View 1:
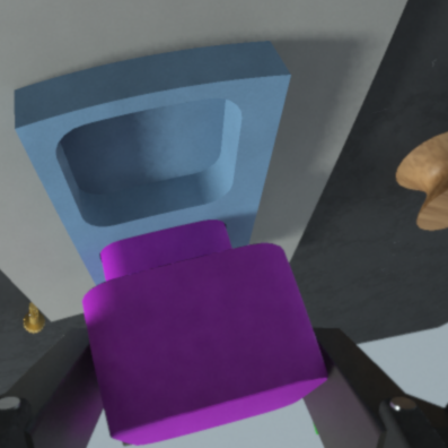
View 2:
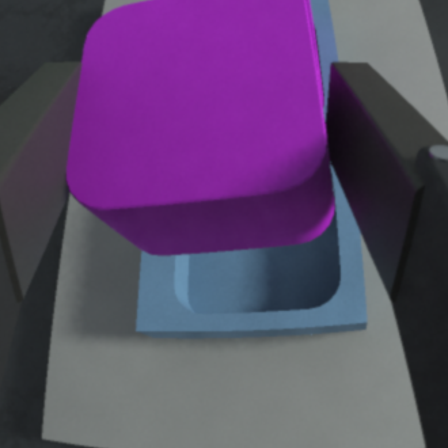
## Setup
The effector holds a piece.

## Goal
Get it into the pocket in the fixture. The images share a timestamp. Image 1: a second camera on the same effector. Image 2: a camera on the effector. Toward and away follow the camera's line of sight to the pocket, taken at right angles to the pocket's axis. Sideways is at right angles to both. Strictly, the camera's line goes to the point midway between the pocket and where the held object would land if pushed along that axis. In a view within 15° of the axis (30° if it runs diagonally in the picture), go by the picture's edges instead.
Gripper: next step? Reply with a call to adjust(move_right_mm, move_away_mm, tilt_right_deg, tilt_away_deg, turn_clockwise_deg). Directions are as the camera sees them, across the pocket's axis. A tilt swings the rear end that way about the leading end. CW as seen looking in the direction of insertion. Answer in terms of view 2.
adjust(-3.2, -6.0, 1, 1, 1)
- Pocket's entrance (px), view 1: (154, 169)
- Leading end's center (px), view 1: (187, 301)
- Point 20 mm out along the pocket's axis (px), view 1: (168, 221)
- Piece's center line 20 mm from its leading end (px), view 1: (205, 367)
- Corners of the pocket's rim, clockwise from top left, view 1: (46, 134), (245, 93), (230, 199), (88, 232)
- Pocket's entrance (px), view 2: (255, 231)
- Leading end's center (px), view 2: (226, 153)
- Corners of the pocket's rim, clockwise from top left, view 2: (180, 166), (330, 150), (343, 306), (172, 314)
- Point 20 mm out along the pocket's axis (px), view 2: (243, 210)
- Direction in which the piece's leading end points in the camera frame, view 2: [0.26, 0.52, 0.81]
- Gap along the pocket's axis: 44 mm
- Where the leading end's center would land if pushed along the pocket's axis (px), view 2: (255, 212)
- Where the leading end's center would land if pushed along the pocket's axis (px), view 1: (154, 182)
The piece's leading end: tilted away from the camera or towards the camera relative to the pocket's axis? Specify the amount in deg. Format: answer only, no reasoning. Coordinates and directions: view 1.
1 deg away
